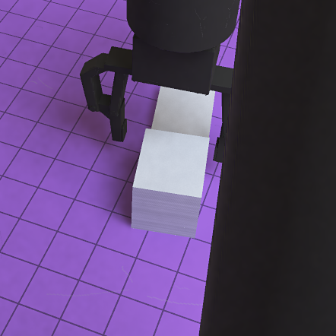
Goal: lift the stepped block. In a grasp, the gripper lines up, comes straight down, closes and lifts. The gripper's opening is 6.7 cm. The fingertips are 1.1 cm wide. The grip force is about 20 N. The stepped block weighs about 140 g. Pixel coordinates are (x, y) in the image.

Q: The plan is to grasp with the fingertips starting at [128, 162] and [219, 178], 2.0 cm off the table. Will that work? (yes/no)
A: yes
